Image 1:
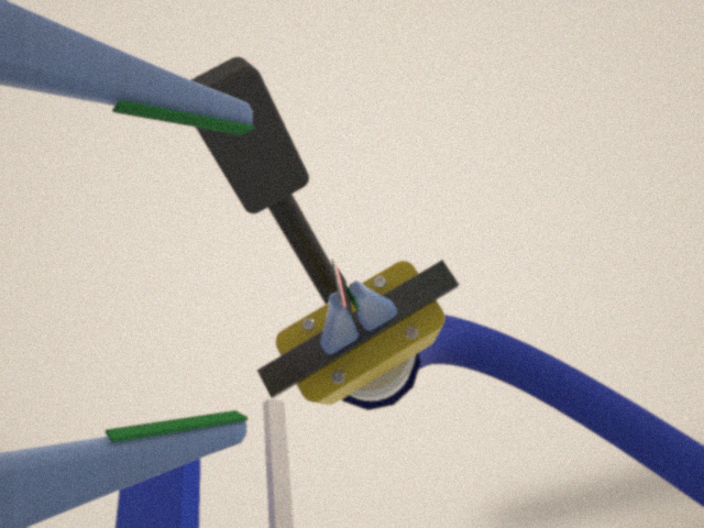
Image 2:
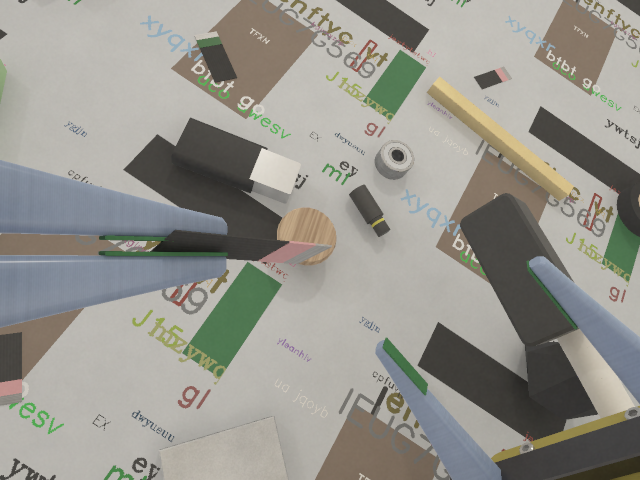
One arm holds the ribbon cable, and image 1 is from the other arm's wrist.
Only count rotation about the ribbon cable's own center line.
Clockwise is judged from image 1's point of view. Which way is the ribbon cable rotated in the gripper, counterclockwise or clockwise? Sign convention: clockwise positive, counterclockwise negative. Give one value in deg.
18.8
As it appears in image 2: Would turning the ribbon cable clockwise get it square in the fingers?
Yes
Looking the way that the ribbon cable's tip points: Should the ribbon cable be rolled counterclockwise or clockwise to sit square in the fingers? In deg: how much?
Clockwise, 18.8 deg
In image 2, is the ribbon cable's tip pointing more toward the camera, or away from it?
Away
